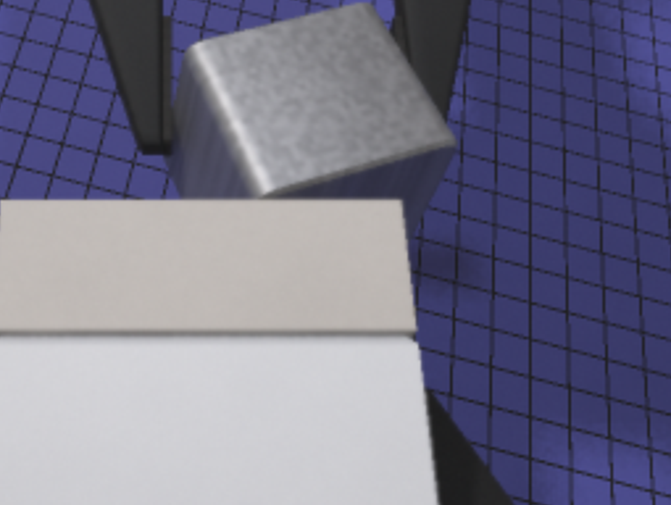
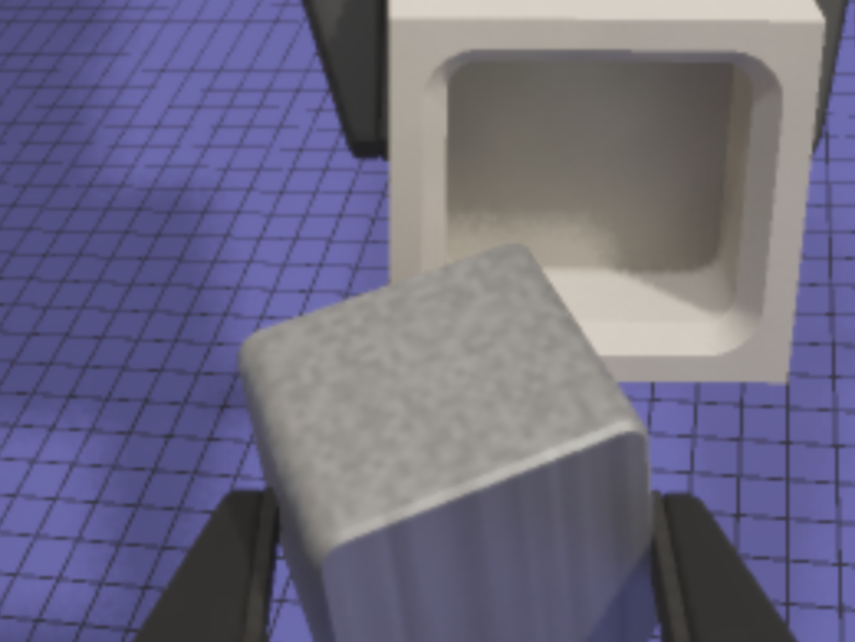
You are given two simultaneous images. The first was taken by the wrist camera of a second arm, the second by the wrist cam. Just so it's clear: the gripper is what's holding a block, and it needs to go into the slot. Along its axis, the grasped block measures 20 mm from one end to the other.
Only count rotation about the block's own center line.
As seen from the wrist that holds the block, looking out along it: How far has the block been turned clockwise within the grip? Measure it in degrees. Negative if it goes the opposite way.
-7
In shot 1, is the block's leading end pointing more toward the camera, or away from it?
Toward
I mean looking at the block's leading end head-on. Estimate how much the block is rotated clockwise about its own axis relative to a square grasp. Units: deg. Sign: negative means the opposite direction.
+7
